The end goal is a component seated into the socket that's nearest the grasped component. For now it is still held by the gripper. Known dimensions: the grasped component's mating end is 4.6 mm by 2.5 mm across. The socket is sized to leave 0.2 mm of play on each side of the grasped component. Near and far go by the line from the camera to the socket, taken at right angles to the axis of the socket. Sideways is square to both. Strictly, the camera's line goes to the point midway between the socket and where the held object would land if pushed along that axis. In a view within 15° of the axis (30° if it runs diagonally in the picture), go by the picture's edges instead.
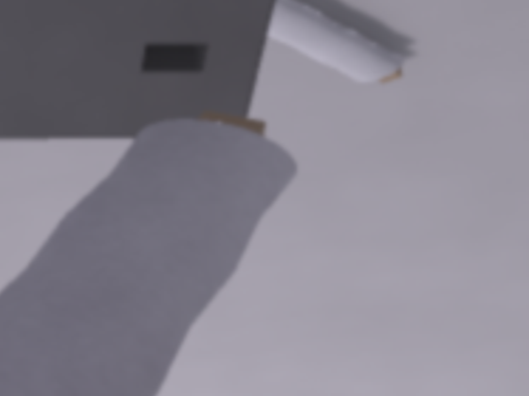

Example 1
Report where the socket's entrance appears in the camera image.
(174, 57)

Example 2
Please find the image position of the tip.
(233, 129)

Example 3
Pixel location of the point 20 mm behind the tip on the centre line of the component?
(154, 233)

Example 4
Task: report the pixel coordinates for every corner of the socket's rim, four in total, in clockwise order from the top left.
(145, 43), (209, 43), (203, 71), (140, 71)

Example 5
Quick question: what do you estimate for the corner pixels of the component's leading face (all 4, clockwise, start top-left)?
(205, 109), (266, 120), (262, 149), (202, 137)

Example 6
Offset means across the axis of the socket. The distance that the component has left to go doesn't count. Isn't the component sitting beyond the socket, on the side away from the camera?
Yes

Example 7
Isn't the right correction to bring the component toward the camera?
Yes

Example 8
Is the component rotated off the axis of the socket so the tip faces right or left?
Right

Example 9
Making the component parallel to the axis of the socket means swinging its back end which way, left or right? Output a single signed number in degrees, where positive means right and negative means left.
21.0

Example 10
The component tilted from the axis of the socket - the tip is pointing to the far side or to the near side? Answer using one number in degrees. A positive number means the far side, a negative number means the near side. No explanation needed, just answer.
25.0

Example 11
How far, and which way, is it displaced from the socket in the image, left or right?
2.3 mm right

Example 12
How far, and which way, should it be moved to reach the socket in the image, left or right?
2.3 mm left

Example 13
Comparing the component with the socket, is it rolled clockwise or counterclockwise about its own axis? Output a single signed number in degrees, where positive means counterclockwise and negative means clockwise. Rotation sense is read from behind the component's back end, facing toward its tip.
3.7
